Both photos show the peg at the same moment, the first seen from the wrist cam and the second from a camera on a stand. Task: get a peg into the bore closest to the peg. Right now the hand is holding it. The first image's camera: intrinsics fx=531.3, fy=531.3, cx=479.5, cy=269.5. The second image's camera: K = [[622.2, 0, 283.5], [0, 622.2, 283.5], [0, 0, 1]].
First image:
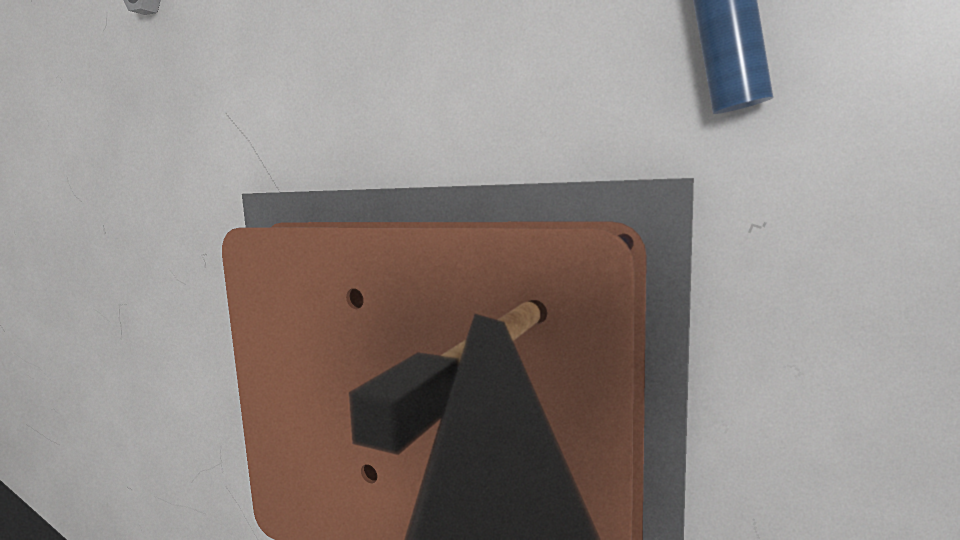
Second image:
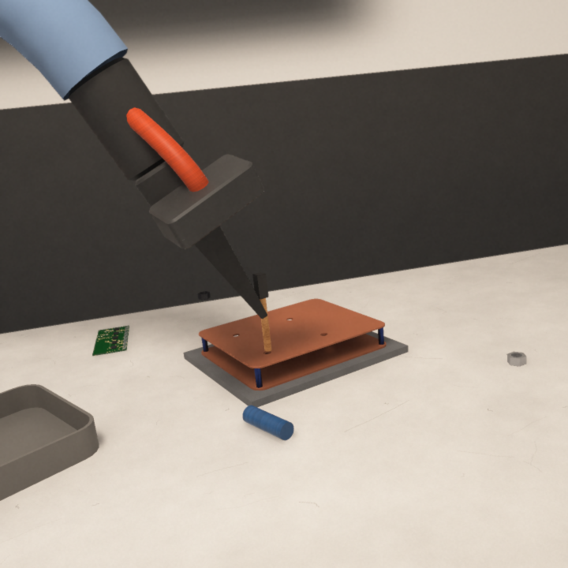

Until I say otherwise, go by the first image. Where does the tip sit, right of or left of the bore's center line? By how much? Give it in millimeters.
Left, 0.9 mm

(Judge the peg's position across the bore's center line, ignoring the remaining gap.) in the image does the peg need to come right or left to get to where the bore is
right

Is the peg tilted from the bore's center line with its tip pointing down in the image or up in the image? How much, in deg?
0°

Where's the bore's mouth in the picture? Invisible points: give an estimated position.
(535, 312)

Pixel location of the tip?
(528, 313)

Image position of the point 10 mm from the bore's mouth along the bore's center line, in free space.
(520, 322)

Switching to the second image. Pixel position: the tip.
(268, 350)

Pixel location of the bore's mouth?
(267, 352)

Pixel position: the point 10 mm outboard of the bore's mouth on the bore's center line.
(266, 340)

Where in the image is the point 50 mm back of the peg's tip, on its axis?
(261, 290)

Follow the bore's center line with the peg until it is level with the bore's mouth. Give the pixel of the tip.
(268, 352)

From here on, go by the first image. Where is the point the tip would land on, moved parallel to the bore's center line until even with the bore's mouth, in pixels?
(531, 311)
